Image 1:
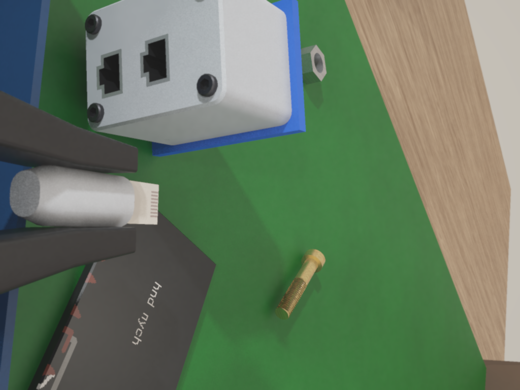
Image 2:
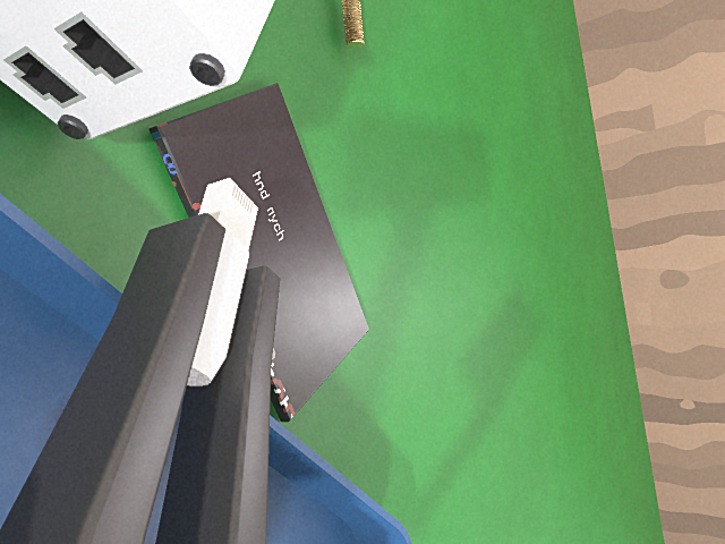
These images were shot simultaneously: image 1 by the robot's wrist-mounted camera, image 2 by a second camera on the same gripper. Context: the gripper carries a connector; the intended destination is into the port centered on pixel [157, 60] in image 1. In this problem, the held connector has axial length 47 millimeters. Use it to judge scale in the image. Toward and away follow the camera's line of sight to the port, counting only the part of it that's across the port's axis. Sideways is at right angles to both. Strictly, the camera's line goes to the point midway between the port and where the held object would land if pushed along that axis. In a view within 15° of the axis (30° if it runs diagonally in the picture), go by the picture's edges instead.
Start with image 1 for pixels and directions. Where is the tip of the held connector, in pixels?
[148, 204]

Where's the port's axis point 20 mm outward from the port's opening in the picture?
[106, 41]

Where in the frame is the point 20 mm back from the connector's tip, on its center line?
[105, 200]

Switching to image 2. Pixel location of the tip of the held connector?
[233, 195]

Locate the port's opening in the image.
[99, 50]

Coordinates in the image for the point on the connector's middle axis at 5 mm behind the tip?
[229, 211]

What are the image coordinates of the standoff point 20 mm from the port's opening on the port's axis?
[50, 127]

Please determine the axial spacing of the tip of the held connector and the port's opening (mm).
1.6

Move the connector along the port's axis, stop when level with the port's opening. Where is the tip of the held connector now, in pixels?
[235, 190]

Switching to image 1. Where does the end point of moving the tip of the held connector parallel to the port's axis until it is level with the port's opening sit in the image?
[152, 204]

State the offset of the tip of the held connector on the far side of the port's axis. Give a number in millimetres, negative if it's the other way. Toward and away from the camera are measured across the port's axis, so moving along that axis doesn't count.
-9.4

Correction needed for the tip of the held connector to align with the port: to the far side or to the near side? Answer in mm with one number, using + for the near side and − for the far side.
-9.4

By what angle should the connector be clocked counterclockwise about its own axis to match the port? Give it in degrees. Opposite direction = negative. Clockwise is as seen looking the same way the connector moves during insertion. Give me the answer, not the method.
+5

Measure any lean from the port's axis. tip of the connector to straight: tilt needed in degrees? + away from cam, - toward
-9°

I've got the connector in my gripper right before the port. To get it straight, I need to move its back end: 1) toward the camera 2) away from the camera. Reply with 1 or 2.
2

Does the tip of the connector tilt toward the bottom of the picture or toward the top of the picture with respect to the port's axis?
down

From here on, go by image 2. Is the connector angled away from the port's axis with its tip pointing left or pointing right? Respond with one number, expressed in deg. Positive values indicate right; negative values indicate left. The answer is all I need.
-4

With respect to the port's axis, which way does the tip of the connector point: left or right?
left
